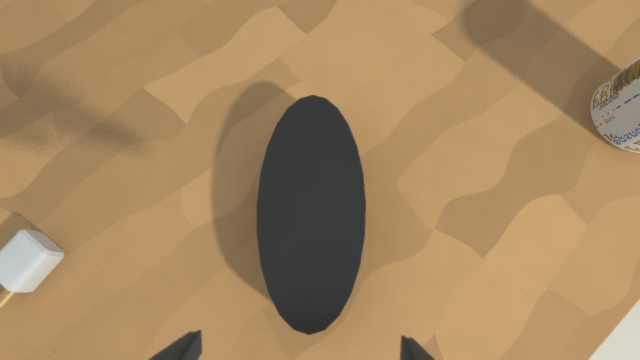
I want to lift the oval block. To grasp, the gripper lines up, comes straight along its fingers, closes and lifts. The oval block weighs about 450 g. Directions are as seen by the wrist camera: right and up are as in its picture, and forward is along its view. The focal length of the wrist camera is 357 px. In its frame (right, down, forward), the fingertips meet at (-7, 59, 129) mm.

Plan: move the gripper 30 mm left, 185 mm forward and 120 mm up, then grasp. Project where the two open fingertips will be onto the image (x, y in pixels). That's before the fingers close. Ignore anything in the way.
(236, 110) and (318, 111)

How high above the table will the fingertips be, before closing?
19 mm

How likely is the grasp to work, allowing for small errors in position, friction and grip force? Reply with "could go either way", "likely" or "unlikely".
unlikely

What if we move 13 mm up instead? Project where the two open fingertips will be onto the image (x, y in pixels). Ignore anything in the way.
(202, 305) and (400, 311)

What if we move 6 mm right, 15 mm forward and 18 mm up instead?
(229, 281) and (407, 285)

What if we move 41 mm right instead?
(313, 340) and (513, 346)
